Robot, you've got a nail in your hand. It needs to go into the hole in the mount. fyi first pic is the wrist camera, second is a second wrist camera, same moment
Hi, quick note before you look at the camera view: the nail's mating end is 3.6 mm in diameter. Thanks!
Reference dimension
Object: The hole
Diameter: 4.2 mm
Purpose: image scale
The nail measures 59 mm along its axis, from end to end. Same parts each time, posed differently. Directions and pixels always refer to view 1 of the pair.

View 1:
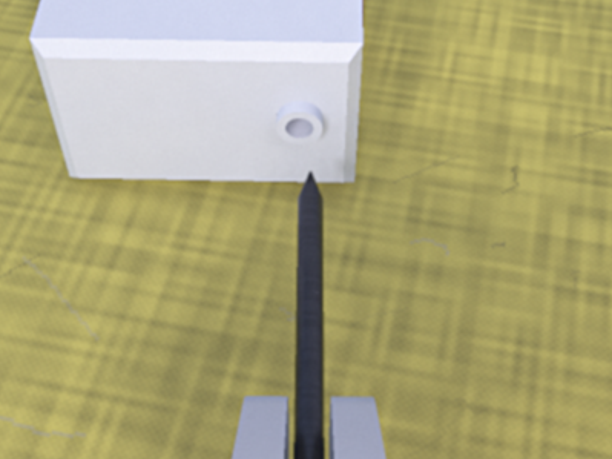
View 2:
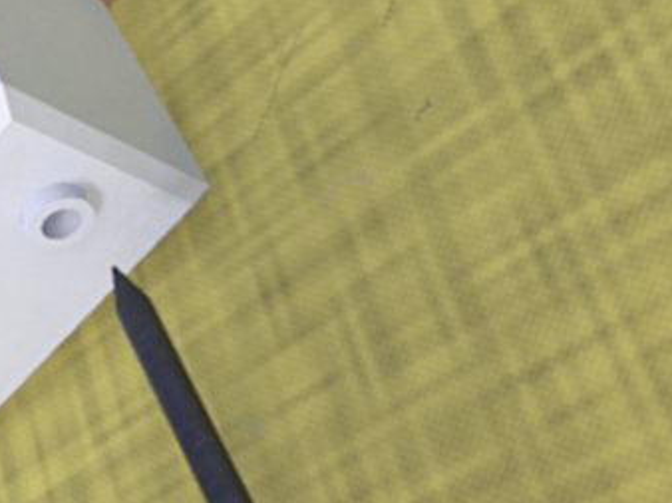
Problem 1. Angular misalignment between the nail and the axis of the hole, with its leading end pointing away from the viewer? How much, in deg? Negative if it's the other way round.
3

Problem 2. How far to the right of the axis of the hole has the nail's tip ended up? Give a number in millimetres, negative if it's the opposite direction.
1.8

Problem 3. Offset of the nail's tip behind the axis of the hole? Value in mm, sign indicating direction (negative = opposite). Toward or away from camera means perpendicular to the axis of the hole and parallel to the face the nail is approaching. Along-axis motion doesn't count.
2.1

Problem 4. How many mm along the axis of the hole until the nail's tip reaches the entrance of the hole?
6.7 mm

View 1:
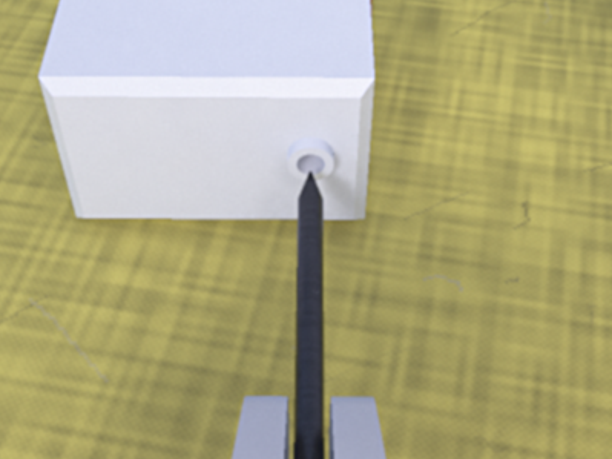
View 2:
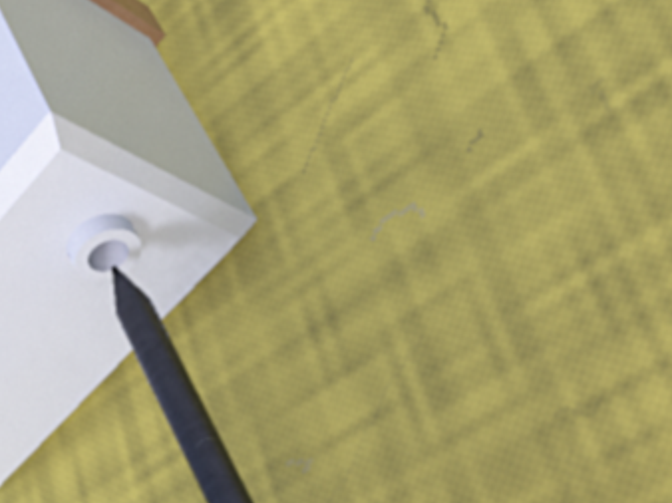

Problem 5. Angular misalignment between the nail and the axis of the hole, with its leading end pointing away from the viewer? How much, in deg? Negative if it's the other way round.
0

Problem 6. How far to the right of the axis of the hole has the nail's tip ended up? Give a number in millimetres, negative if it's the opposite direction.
0.0

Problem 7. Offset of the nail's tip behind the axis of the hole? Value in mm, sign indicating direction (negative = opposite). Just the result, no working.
0.0

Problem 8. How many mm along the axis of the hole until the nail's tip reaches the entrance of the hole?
1.6 mm

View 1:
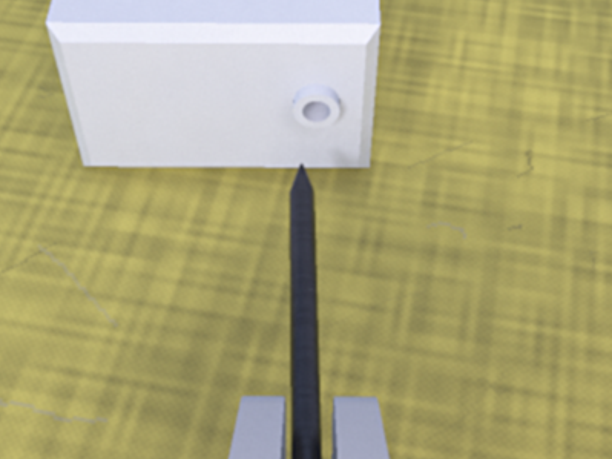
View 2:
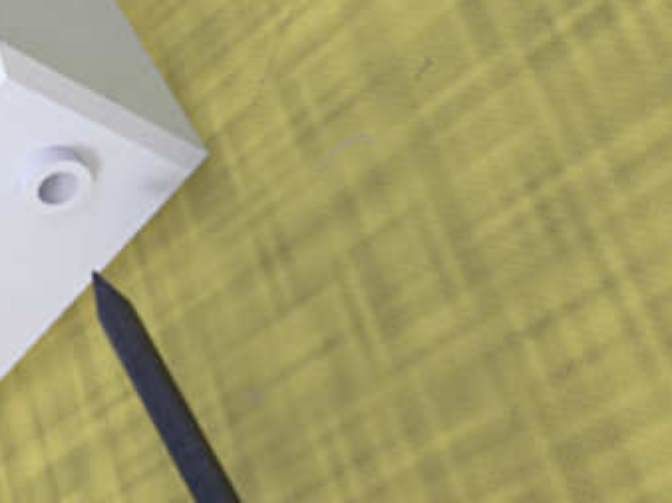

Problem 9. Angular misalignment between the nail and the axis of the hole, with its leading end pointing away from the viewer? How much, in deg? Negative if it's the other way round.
0

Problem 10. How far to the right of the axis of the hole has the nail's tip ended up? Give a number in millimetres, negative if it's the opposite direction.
-2.1

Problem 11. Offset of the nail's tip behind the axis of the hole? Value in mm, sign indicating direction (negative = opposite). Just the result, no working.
2.3

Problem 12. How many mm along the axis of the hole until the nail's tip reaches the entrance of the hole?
8.6 mm

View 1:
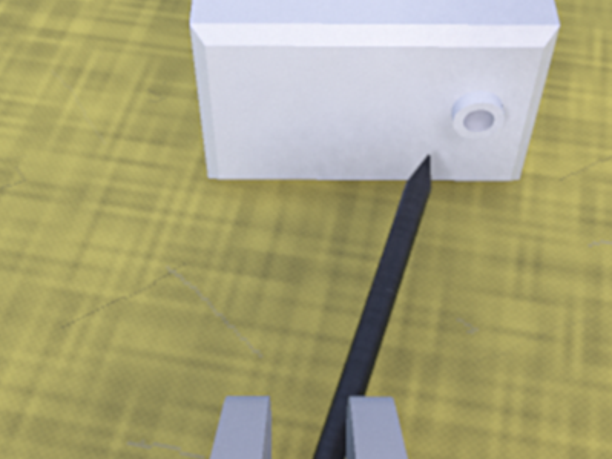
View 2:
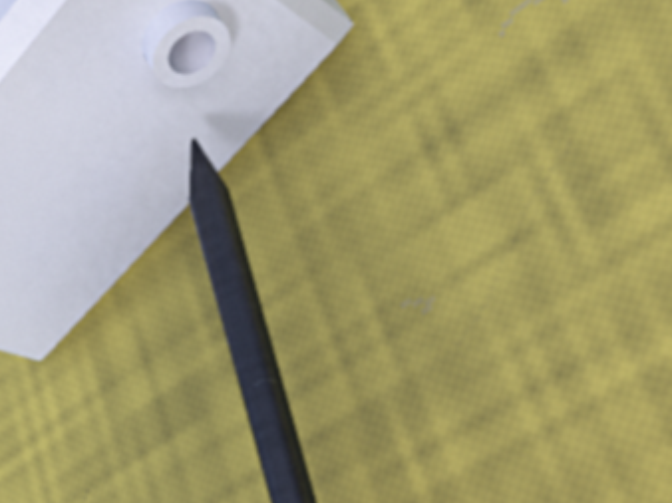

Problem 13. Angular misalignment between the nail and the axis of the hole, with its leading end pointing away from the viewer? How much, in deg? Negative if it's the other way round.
-2

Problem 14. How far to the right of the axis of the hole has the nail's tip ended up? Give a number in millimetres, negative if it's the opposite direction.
-7.2

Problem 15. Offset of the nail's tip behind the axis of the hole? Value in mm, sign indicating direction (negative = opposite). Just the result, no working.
4.5

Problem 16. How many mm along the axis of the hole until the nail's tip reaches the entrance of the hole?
0.8 mm

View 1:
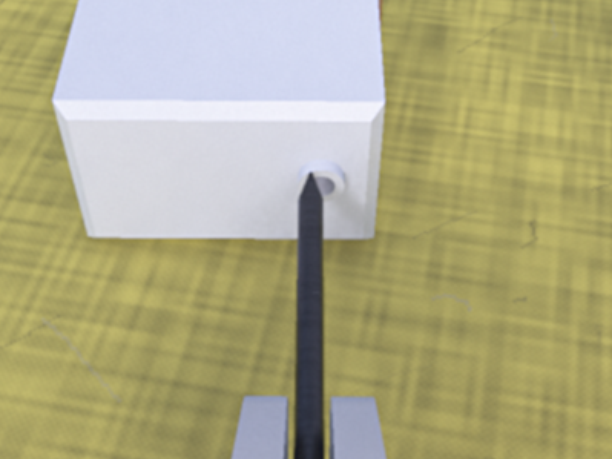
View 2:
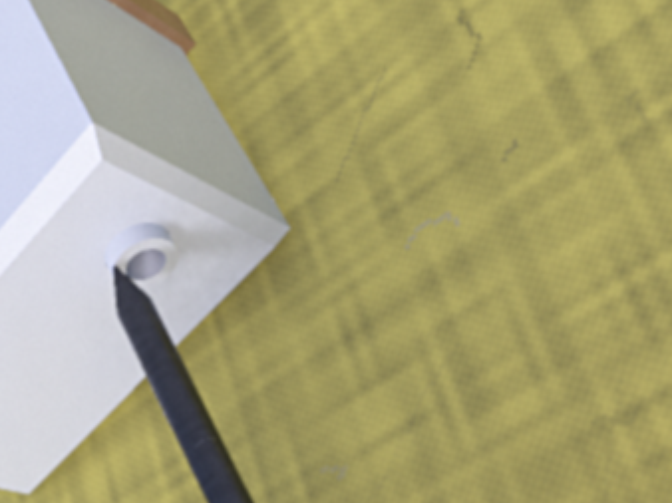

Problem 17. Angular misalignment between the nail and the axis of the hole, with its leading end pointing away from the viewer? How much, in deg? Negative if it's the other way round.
0

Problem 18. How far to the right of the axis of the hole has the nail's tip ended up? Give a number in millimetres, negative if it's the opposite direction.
-1.5

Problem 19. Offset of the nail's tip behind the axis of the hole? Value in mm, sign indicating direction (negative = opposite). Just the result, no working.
-3.0

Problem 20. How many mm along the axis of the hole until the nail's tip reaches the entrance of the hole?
0.2 mm

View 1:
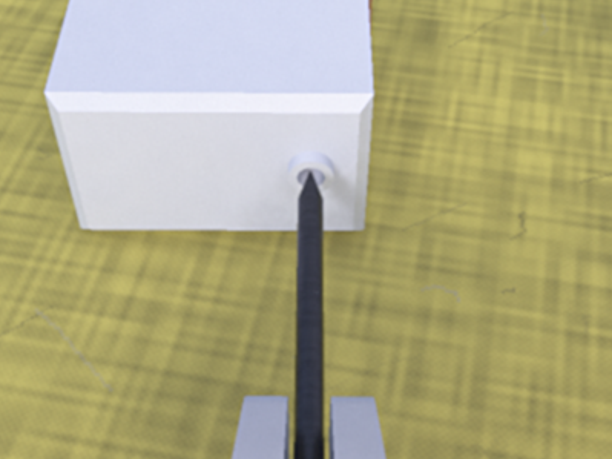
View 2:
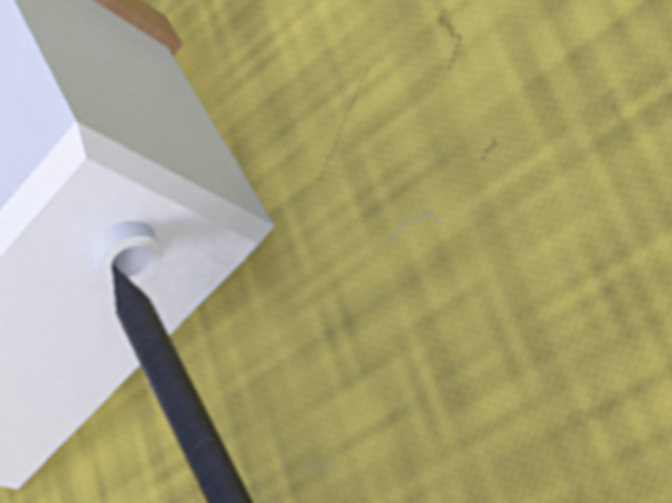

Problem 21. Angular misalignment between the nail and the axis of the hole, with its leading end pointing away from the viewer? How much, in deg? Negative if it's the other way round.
0

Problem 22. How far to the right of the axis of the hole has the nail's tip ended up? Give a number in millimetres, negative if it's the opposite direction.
0.0

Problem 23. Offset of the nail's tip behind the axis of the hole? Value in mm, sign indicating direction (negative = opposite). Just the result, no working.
-3.3

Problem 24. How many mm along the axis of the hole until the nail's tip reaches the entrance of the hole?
2.1 mm
